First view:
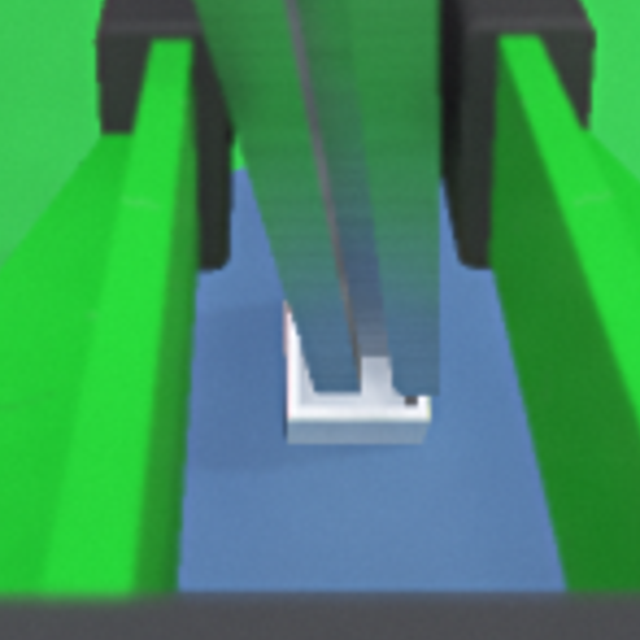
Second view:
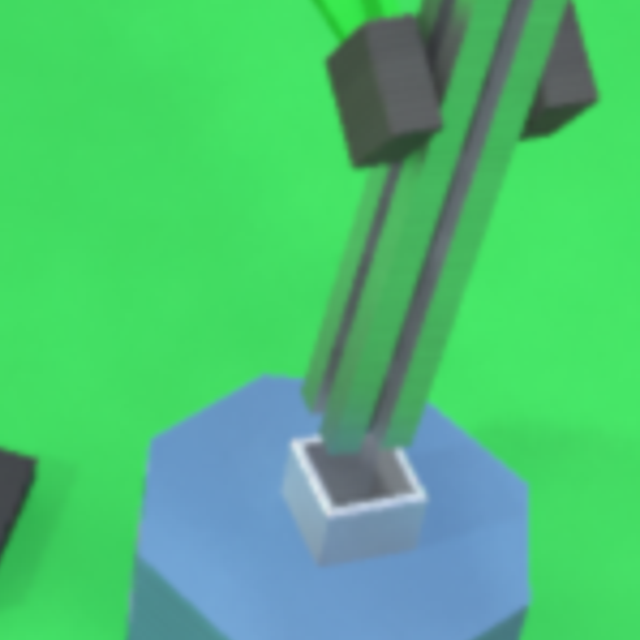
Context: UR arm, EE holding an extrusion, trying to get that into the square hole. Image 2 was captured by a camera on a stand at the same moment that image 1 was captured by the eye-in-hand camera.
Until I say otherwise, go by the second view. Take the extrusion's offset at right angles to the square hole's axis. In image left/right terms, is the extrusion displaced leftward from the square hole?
Yes

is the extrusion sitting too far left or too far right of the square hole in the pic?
too far left

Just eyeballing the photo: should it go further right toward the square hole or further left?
It should go further right.

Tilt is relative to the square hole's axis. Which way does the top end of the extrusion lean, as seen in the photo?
Right

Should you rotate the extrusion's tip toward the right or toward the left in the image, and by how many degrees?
Toward the right, 5°

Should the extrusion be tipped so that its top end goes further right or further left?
left

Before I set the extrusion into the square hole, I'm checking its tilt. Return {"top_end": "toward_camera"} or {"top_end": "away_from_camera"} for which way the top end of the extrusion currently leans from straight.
{"top_end": "away_from_camera"}

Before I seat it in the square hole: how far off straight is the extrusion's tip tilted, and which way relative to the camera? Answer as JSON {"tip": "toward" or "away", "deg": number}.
{"tip": "toward", "deg": 3}
